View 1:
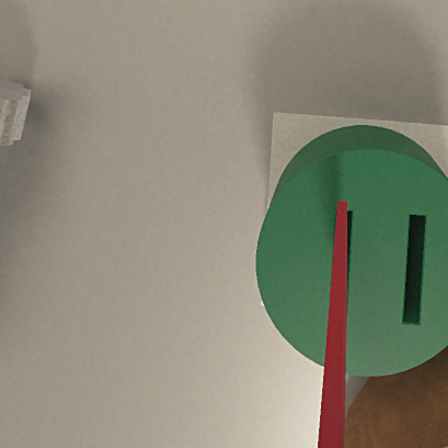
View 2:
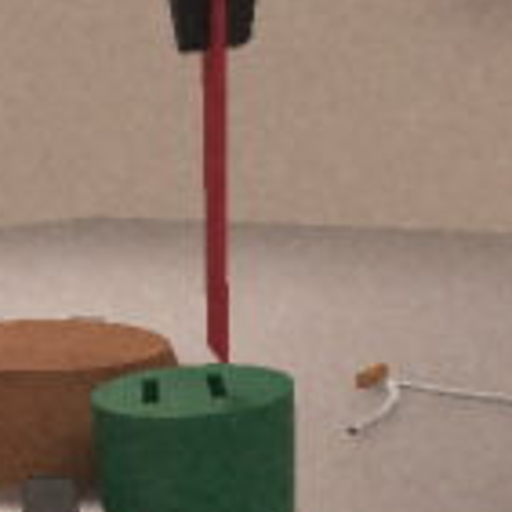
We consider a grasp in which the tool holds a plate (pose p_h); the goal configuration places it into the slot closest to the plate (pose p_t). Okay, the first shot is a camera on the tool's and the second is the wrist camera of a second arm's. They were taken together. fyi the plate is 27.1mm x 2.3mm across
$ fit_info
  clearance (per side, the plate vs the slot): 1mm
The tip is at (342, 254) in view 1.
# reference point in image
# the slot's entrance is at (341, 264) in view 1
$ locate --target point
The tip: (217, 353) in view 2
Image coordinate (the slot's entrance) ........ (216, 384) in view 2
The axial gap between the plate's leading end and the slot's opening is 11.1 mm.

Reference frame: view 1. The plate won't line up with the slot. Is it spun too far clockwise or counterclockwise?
It's spun 4° too far counterclockwise.

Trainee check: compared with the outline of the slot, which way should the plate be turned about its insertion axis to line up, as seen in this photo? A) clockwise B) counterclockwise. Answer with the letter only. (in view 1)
A

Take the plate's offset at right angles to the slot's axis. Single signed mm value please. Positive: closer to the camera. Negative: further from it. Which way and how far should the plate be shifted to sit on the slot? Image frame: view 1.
-7

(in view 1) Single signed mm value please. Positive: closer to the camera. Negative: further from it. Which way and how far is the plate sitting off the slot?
7

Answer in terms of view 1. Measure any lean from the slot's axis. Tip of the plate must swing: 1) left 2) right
1

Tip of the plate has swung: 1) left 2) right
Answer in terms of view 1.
2
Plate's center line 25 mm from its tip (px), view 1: (340, 299)
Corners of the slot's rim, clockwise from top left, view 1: (336, 210), (352, 211), (345, 319), (329, 318)
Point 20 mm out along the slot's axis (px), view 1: (341, 297)
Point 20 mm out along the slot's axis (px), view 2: (213, 318)
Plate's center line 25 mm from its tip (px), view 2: (216, 264)
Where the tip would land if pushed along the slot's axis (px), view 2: (218, 390)
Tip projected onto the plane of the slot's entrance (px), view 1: (341, 239)
